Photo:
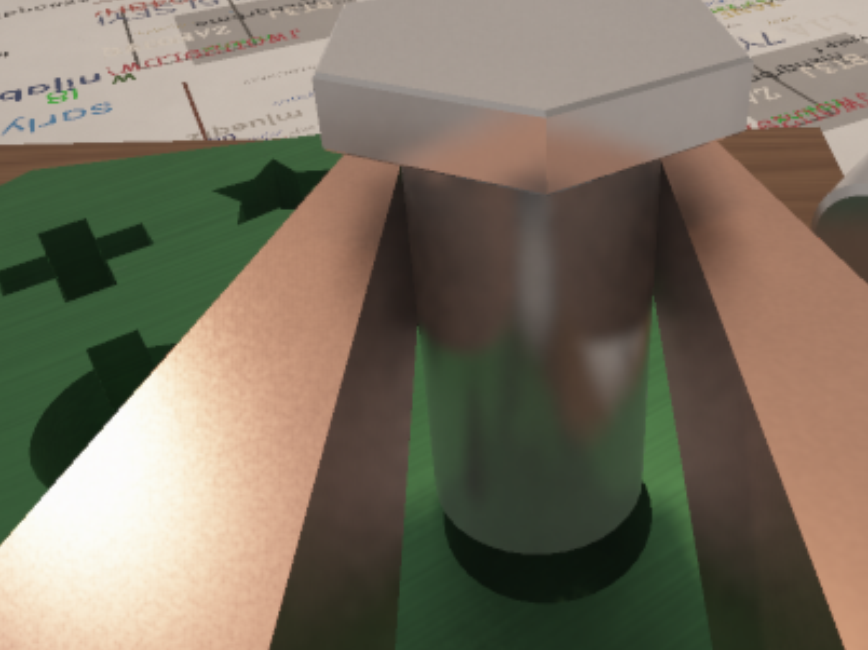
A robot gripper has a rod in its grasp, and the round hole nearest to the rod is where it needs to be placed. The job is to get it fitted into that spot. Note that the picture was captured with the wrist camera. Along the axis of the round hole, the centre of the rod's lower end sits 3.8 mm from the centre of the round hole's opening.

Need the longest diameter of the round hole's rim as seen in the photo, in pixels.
208
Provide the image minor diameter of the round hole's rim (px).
171
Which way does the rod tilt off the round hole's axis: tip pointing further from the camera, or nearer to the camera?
Nearer
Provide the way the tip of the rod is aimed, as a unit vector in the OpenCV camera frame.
[0.01, 0.86, 0.52]
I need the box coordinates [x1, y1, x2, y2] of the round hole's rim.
[444, 430, 651, 603]
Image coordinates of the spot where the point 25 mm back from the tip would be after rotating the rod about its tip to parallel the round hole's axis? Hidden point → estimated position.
(532, 360)
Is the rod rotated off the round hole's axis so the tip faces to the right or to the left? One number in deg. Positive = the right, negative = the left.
-1
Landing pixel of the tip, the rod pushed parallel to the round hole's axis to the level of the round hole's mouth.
(539, 497)
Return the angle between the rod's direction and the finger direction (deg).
97
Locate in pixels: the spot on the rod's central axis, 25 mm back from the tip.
(535, 348)
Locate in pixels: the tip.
(539, 481)
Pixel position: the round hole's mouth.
(547, 509)
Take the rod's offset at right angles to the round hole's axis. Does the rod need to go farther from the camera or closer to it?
Closer to the camera, by 2.3 mm.
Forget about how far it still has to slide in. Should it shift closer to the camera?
Yes
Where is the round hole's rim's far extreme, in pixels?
(543, 431)
